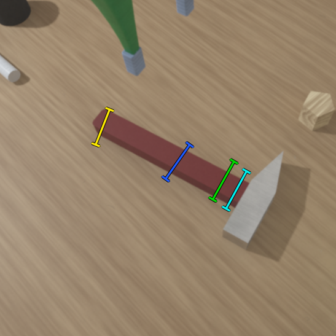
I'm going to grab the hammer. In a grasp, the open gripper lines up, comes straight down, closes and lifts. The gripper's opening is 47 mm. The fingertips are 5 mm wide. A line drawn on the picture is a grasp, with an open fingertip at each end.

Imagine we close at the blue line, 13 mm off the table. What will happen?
It swings in the fingers, since they grip too far from its center of mass.
